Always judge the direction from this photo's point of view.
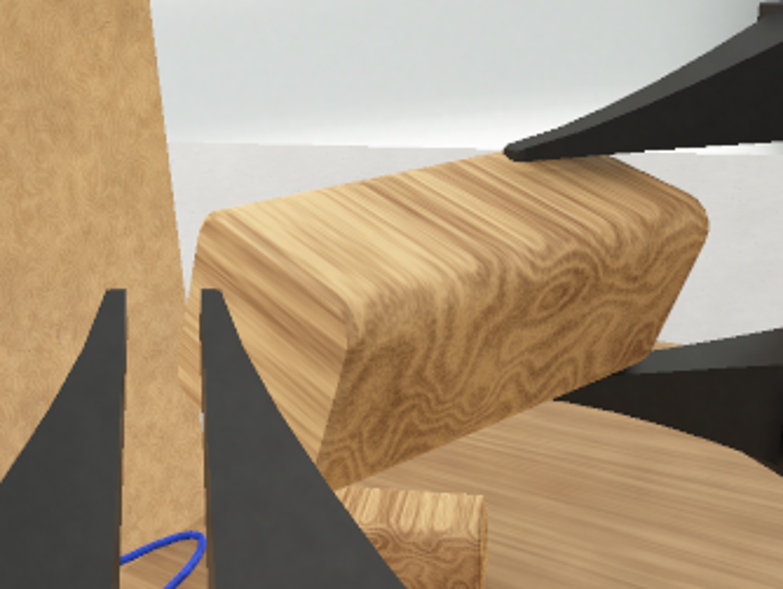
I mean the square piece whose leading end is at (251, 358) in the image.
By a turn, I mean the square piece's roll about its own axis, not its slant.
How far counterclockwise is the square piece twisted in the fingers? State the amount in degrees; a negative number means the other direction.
-20
